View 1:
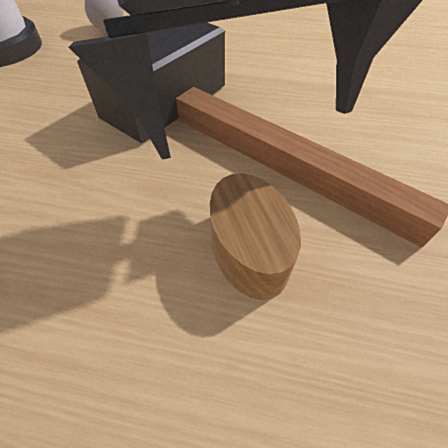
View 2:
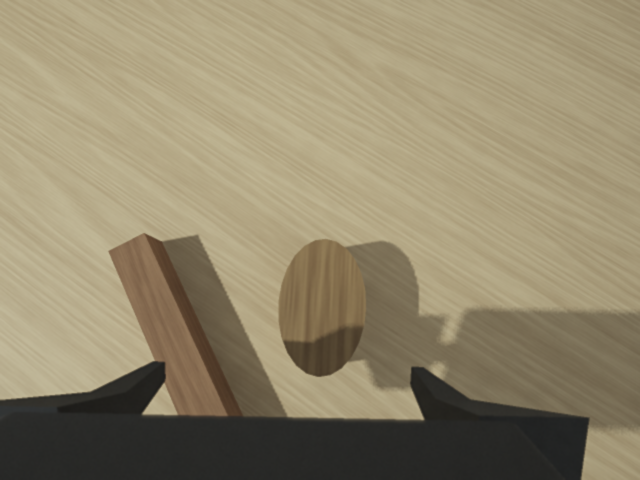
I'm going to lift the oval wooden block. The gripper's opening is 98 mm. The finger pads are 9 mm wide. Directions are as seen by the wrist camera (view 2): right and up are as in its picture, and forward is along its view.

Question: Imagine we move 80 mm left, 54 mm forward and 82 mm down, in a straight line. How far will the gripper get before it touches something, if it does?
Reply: About 100 mm

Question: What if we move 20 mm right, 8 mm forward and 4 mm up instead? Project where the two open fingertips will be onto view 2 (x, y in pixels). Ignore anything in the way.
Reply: (223, 353) and (452, 358)

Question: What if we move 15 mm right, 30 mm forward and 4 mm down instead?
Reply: (226, 353) and (424, 357)
